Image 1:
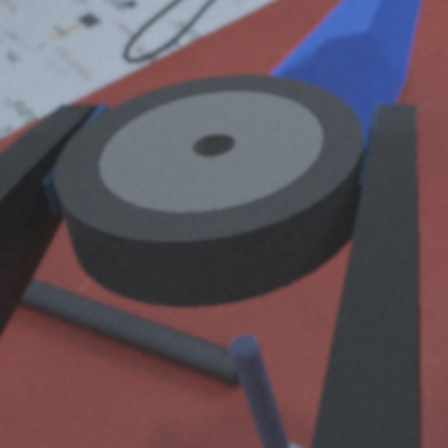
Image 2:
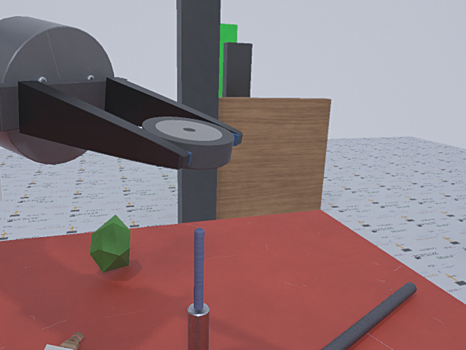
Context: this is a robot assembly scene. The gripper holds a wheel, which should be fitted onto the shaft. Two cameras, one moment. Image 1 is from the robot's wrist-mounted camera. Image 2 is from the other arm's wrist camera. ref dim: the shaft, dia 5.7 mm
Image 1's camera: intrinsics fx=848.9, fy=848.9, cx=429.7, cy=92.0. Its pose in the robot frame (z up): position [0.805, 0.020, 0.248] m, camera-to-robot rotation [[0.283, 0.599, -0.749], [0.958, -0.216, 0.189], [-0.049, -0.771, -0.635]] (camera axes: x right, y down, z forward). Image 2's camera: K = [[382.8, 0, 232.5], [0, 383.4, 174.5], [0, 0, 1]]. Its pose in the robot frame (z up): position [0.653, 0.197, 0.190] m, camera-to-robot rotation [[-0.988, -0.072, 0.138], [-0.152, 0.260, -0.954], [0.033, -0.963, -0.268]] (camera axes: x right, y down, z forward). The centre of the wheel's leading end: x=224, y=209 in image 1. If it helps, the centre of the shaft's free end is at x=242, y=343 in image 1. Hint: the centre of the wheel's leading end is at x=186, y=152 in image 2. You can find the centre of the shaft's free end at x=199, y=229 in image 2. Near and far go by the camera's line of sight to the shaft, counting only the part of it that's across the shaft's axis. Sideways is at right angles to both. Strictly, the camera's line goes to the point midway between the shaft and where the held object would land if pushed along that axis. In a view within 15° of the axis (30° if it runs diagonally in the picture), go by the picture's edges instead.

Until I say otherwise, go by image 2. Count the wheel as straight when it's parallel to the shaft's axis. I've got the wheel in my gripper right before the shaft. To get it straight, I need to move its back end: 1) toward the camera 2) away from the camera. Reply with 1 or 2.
2

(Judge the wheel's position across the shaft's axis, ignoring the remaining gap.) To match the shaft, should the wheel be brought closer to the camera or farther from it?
Farther

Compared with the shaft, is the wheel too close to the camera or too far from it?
Too close

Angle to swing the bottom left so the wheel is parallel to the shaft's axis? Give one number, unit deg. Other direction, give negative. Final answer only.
-8

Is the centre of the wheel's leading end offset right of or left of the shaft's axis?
left
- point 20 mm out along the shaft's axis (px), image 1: x=222, y=279
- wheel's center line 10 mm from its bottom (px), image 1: x=216, y=157
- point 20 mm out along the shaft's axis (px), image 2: x=199, y=195
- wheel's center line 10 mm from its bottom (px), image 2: x=188, y=134
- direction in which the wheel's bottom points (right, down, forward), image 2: [-0.18, 0.92, 0.36]
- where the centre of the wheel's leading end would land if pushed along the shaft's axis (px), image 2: x=186, y=231
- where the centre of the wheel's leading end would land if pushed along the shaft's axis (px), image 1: x=270, y=363
